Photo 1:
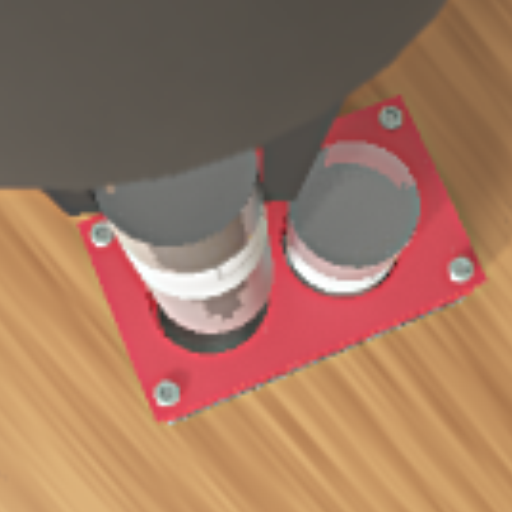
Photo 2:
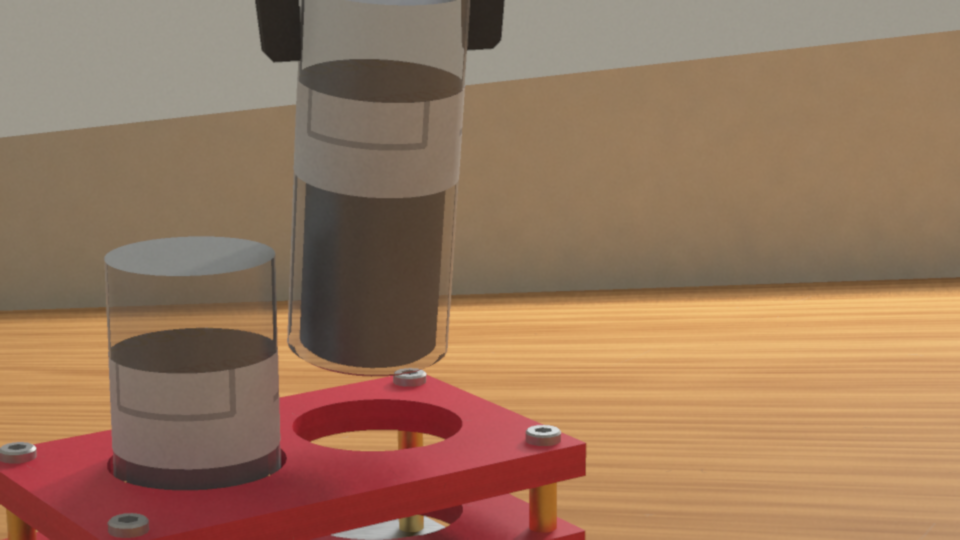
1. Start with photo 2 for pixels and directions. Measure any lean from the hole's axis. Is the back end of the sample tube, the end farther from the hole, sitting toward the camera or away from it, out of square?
Toward the camera

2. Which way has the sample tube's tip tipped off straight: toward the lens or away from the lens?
Away from the lens, by 6°.

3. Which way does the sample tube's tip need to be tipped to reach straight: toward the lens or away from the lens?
Toward the lens, by 6°.

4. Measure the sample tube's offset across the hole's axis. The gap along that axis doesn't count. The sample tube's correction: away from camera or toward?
Away from the camera.

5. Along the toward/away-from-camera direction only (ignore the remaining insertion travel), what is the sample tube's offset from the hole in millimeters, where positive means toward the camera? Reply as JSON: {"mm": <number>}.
{"mm": 2.4}

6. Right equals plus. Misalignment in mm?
-1.6 mm

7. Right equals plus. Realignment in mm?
1.6 mm

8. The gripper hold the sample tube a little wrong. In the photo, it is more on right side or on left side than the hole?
Left side

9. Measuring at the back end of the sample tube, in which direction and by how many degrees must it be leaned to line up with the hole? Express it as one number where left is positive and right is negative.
+4°

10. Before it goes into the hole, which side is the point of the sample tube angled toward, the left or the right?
It's angled toward the left.
